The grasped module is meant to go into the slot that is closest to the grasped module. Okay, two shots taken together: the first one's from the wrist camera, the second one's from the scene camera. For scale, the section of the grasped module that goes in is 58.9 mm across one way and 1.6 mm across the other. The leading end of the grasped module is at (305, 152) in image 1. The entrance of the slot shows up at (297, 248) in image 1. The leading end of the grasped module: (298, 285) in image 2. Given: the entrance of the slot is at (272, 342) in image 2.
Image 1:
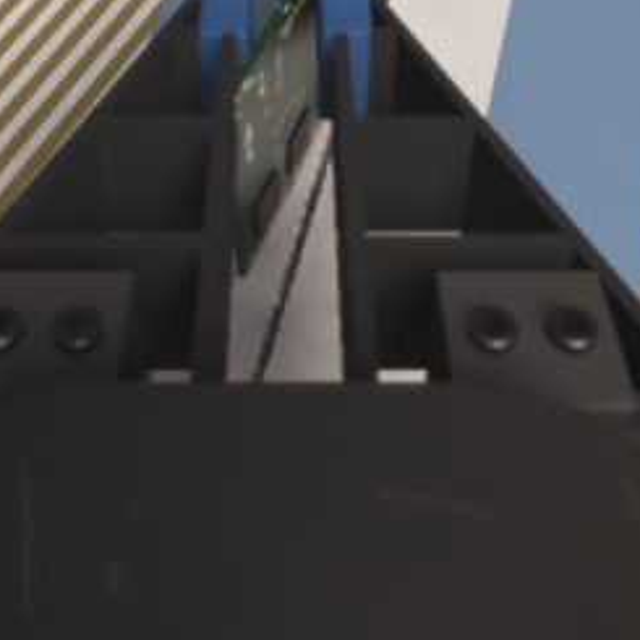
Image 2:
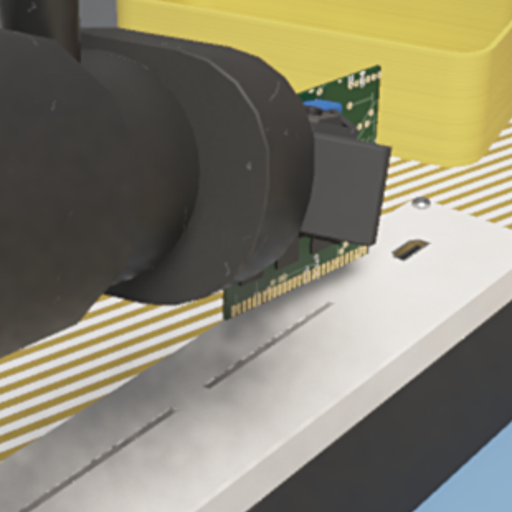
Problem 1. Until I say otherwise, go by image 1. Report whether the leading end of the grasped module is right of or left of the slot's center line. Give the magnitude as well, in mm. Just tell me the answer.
1 mm right
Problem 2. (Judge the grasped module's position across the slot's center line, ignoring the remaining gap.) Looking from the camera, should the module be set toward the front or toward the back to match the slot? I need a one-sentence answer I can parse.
It should be set toward the front.
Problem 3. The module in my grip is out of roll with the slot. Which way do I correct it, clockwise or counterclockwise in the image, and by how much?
Counterclockwise, by 9°.
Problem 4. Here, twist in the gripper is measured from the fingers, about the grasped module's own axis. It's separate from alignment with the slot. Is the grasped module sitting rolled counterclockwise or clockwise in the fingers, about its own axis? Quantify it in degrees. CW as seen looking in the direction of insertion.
25 degrees clockwise
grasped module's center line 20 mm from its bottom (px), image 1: (306, 100)
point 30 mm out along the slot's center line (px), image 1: (298, 179)
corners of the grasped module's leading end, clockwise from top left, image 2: (224, 317), (363, 253), (367, 255), (228, 320)
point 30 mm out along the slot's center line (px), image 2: (275, 251)
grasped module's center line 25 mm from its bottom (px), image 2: (301, 210)
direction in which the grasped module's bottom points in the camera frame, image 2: [-0.01, 0.88, 0.47]
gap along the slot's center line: 11 mm
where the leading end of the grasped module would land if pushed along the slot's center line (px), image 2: (297, 316)
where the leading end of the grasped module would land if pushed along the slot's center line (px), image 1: (305, 177)
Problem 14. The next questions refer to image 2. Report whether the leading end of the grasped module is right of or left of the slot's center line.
right
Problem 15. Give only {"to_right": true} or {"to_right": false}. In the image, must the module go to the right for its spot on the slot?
{"to_right": false}
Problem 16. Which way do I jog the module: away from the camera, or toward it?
toward
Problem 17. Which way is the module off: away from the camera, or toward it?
away
